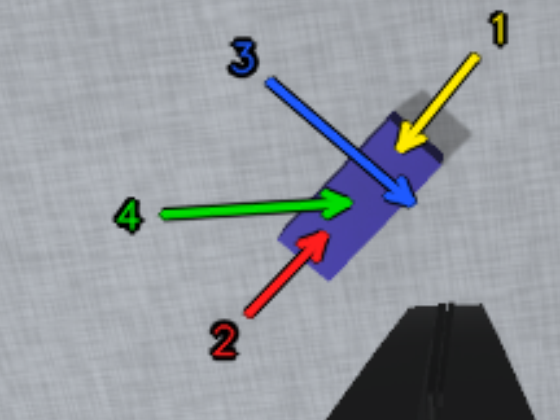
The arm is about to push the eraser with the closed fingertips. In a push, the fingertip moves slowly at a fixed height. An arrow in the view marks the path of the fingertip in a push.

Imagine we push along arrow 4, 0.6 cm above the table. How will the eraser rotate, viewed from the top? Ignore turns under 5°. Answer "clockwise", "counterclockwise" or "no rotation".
counterclockwise
